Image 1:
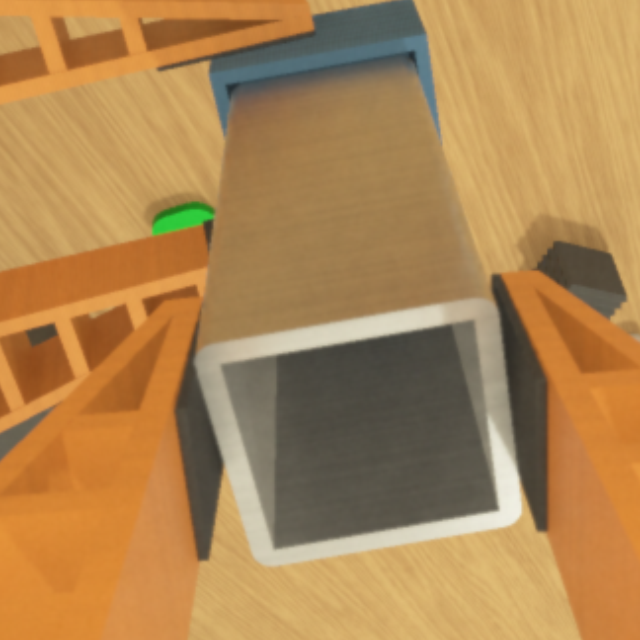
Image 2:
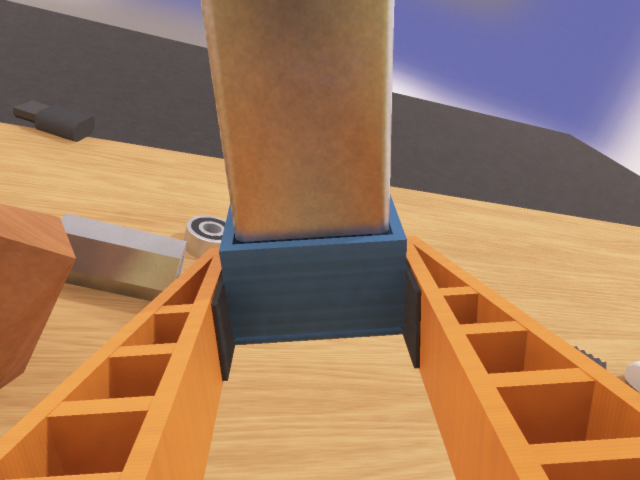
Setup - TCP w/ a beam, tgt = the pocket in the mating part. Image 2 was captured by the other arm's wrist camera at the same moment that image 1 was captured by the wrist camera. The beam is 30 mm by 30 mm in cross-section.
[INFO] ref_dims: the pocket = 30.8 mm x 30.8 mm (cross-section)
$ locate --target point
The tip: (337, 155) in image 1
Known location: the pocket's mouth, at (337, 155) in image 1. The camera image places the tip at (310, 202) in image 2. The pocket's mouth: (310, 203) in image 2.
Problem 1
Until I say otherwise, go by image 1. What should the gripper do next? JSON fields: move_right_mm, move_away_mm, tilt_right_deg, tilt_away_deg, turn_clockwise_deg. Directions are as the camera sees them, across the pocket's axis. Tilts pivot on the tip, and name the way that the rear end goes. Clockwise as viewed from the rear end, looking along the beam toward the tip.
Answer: {"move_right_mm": 0.0, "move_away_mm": 0.0, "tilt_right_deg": 0, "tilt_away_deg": 0, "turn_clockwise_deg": 0}
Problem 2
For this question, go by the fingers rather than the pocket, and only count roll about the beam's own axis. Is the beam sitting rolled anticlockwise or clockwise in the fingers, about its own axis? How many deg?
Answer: anticlockwise, 5.8°
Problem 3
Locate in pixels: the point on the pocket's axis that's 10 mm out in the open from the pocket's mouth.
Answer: (339, 180)
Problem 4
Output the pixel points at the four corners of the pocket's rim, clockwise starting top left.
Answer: (225, 84), (415, 50), (439, 220), (266, 251)
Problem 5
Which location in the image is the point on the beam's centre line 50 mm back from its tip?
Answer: (353, 312)
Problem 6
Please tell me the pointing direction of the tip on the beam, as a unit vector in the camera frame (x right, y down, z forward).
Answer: [-0.07, -0.50, 0.86]
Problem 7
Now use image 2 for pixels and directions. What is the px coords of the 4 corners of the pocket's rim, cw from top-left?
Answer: (244, 178), (372, 170), (393, 234), (231, 244)
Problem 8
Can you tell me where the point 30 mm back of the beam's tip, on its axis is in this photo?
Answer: (301, 59)
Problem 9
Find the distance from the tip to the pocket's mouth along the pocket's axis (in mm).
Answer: 0.2 mm
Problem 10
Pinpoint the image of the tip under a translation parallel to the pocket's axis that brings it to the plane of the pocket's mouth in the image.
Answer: (310, 203)
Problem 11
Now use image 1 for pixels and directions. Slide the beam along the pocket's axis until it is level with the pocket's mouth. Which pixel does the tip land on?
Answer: (337, 155)
